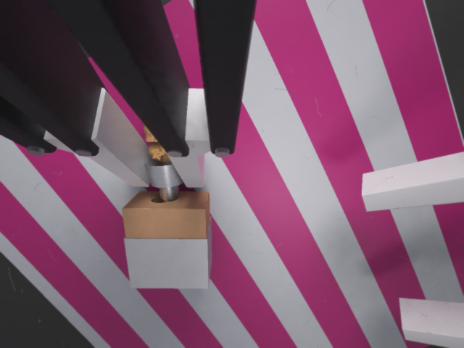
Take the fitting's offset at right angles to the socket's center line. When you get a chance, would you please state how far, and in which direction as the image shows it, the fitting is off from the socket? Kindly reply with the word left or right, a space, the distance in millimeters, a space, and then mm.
right 4.6 mm

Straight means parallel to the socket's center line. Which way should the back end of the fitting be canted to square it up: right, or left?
It should be canted right.

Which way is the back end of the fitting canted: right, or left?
It's canted left.

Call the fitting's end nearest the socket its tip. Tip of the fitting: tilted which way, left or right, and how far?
3° to the right
